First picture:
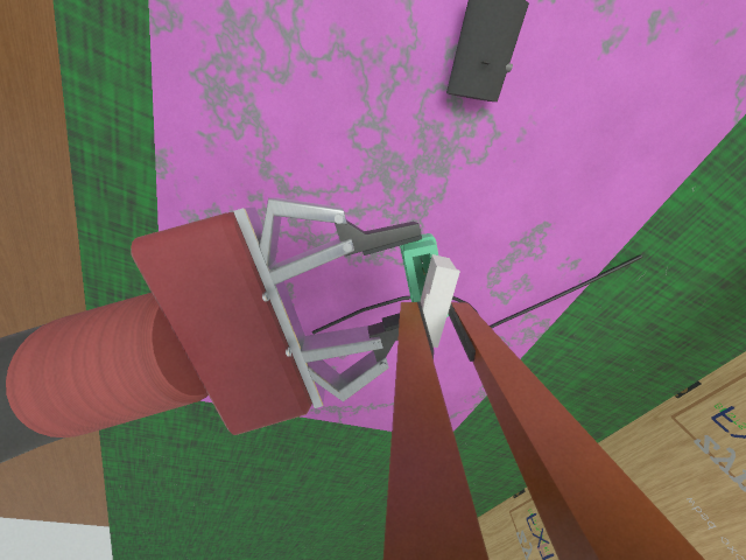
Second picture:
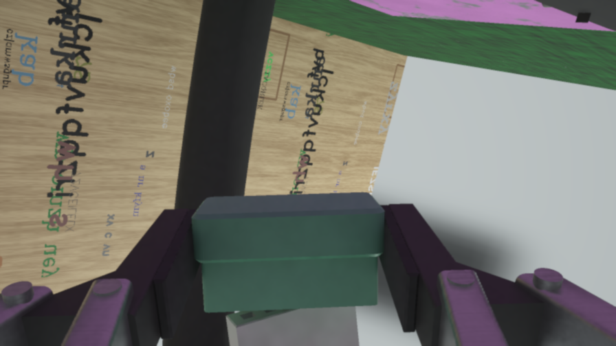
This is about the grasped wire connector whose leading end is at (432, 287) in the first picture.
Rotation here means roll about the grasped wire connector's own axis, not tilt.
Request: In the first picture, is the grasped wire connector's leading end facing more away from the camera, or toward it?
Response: away

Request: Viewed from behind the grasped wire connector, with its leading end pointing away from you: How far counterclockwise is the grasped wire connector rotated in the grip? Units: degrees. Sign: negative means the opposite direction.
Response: -11

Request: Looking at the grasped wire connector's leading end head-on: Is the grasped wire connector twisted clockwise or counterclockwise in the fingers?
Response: counterclockwise

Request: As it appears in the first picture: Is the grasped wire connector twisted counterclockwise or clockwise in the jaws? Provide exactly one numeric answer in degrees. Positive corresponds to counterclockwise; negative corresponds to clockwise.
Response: -11

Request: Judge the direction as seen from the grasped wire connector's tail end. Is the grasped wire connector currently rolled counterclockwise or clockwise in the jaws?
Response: clockwise
